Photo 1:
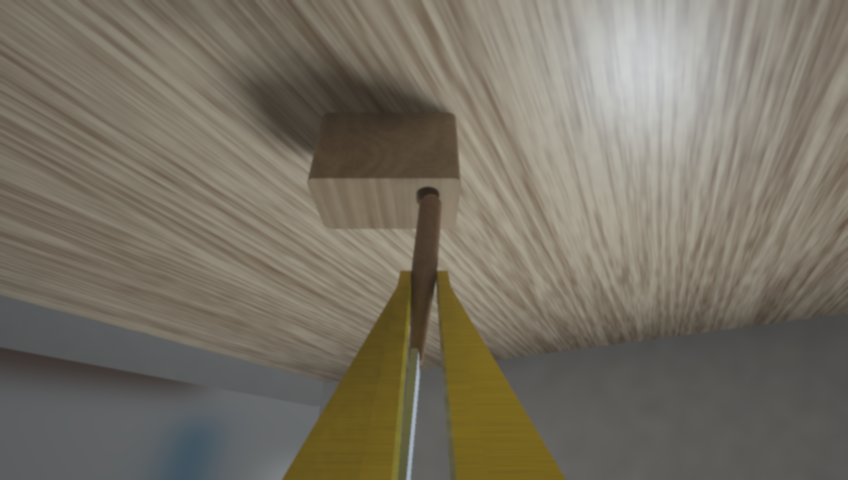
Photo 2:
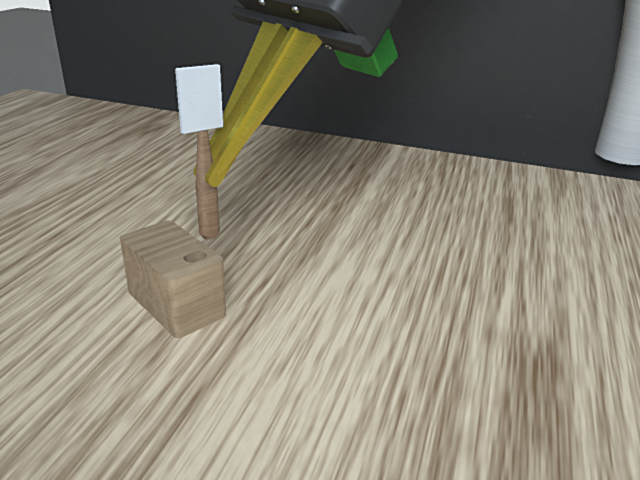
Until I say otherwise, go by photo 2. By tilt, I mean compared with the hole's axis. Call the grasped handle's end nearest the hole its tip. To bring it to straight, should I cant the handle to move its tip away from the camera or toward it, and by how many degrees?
Tip away from the camera, 6°

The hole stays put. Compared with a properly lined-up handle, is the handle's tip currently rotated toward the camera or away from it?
The tip is rotated 6° toward the camera.

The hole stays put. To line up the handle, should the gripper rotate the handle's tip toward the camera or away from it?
Rotate the tip 6° away from the camera.

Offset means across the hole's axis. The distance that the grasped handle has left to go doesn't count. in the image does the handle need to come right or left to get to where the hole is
left

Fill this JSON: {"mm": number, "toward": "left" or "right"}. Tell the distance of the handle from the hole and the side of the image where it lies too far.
{"mm": 11.2, "toward": "right"}

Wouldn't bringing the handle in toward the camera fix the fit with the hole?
Yes

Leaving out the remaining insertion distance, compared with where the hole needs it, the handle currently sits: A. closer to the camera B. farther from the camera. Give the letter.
B

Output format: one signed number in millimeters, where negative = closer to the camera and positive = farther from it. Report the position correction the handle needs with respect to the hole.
-4.7
